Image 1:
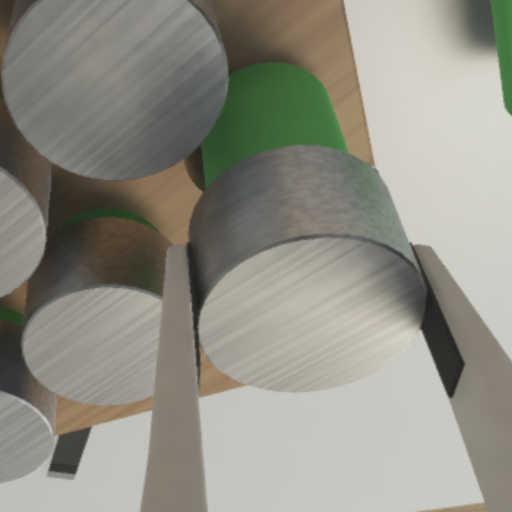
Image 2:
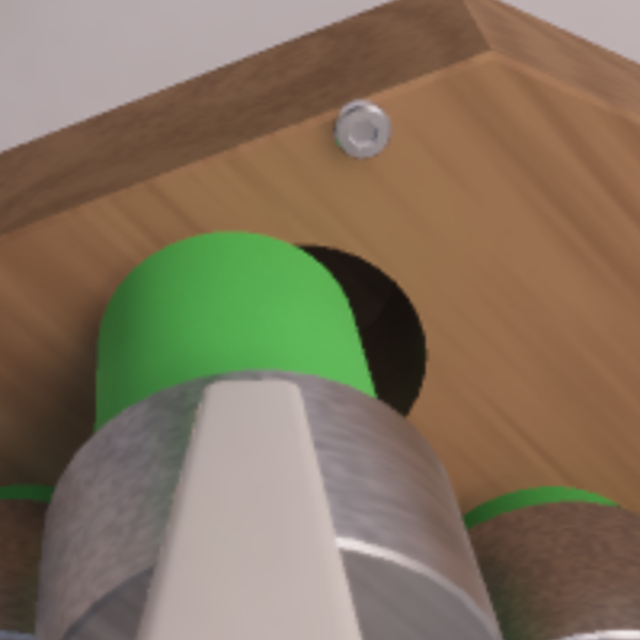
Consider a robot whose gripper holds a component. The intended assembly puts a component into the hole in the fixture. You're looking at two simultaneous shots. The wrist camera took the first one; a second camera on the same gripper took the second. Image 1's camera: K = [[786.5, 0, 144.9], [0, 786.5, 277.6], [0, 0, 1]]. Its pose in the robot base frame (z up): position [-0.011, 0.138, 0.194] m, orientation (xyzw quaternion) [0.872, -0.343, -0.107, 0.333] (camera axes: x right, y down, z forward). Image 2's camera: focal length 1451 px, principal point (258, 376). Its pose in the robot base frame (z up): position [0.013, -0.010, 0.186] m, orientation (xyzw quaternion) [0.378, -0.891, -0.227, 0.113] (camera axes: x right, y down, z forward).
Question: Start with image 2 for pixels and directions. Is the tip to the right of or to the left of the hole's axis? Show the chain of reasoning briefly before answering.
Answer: Tip at (227, 349), hole at (296, 363)
Gap along the axis ≈ 1.0 mm
Pushed straight in, it lands at (227, 345)
Its miss has a component of 67.7 px left
Scale that way ≈ 8.29 px/mm
Offset = 67.7 / 8.29 = 8.2 mm
So: Left
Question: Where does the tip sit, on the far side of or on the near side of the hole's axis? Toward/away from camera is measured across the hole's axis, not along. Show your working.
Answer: Image 2: tip at (227, 349), hole at (296, 363)
Image 1: tip at (265, 122), hole at (249, 150)
Let g be the gap along the axis, d the offset away from image 2's camera, and s the offset to the right in image 2
s ≈ -8.2 mm
In image 2 it looks -2.6 mm out along the axis: 0.49 g + 0.87 d + 0.04 s = -2.6
In image 1 it looks -5.3 mm out along the axis: 0.55 g - 0.23 d + 0.81 s = -5.3
Solving: g = 1.1 mm, d = -3.2 mm
So: Near side
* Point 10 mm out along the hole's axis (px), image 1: (255, 173)
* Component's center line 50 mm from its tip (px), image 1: (298, 269)
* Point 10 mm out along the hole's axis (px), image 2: (301, 405)
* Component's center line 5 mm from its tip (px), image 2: (230, 370)
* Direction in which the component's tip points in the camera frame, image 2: [-0.08, -0.51, 0.86]
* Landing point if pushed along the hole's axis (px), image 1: (264, 120)
